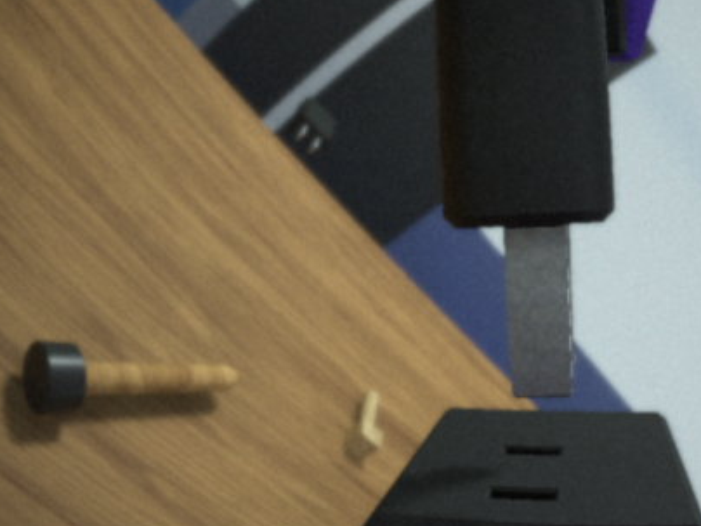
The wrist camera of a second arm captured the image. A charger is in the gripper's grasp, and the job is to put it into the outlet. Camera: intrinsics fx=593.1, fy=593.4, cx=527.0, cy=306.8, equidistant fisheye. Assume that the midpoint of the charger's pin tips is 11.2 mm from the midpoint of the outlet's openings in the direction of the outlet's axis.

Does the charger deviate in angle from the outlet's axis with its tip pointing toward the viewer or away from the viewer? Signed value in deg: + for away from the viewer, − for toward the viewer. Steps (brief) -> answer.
Tip at [546, 379]
30 mm back along its center line: [534, 117]
If it were straight, that would be at [546, 117]
The difference has a component of 0.4 px toward the viewer
At about 1.48 px/mm, that's 0.4 / 1.48 = 0.3 mm
Its tail end leans asin(0.3 / 30) = 1° that way, so its tip points away from the viewer
=> 1

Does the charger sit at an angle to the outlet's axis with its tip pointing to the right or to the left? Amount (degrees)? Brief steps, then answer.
Tip at [546, 379]
30 mm back along its center line: [534, 117]
If it were straight, that would be at [546, 117]
The difference has a component of 11.9 px to the left
At about 8.96 px/mm, that's 11.9 / 8.96 = 1.3 mm
Its tail end leans asin(1.3 / 30) = 2° that way, so its tip points to the right
=> Right, 2°

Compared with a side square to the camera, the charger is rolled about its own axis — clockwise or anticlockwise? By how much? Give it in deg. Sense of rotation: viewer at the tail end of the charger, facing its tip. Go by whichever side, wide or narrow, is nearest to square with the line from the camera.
Clockwise, 5°
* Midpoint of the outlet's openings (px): [527, 470]
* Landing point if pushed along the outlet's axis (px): [546, 468]
